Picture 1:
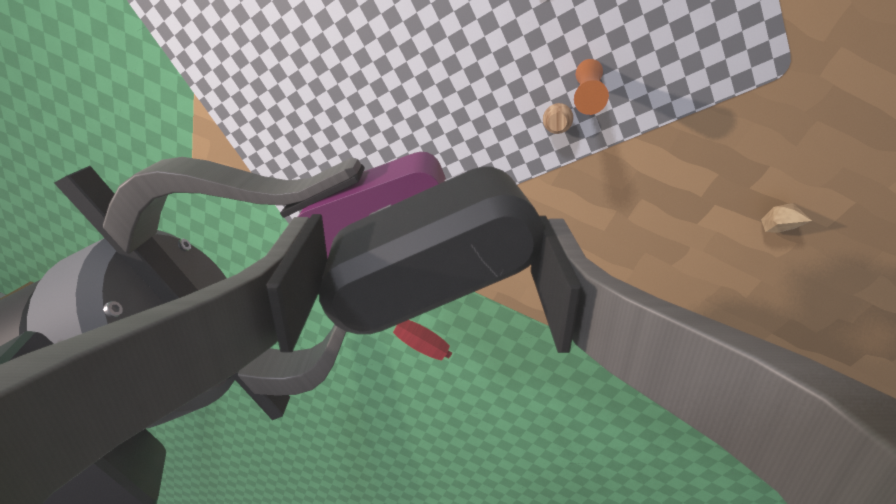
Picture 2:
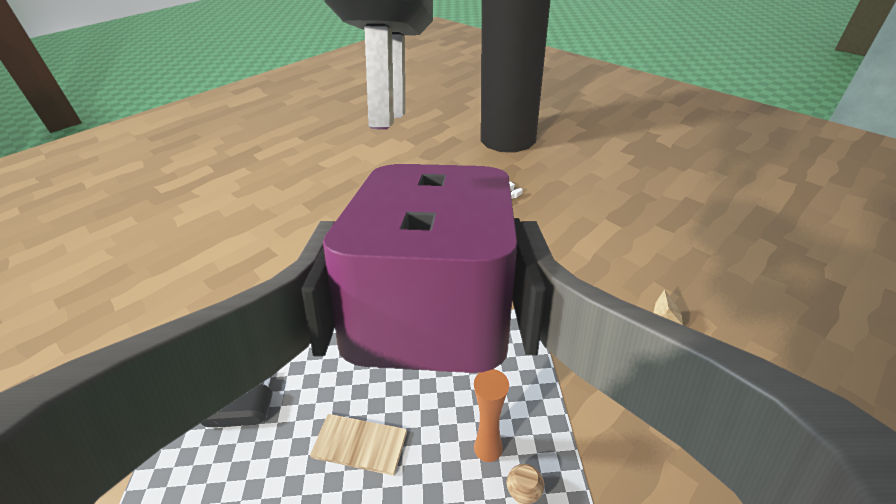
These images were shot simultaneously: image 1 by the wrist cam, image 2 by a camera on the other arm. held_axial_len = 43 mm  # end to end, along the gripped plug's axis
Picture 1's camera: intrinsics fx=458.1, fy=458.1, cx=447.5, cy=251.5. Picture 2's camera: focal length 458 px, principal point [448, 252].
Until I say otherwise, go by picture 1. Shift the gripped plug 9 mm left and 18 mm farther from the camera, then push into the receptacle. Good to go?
No. Swing the gripped plug's back end 5° left and 3° farther from the camera, pivoting on its leading end. Roll it 3° clockwise, as seen from its back end. Then make that move, and guide it straight in.

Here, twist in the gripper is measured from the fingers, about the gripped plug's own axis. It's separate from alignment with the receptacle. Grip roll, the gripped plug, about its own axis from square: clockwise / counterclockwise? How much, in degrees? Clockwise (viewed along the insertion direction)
24° counterclockwise

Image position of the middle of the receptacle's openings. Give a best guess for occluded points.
[380, 233]

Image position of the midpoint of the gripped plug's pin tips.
[420, 198]

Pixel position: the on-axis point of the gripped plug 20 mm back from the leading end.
[425, 227]

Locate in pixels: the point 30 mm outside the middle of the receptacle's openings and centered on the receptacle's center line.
[365, 285]

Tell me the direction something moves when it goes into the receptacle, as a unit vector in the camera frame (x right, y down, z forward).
[-0.01, -0.46, 0.89]

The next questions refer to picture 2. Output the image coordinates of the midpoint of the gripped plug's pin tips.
[389, 121]

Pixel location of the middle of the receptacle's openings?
[426, 197]

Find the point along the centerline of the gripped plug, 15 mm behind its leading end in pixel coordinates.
[387, 46]

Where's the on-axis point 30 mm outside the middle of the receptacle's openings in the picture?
[422, 26]

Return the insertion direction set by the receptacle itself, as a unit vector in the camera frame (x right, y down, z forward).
[0.00, 0.89, 0.46]

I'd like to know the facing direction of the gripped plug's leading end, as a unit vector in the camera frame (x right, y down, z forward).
[-0.02, 0.93, 0.38]

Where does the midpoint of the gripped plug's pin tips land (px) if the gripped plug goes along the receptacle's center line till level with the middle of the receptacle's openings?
[392, 169]

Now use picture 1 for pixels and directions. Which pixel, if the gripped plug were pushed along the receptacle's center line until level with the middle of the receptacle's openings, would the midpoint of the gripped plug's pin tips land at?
[422, 184]

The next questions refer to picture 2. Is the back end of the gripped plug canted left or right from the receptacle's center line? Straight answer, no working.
right
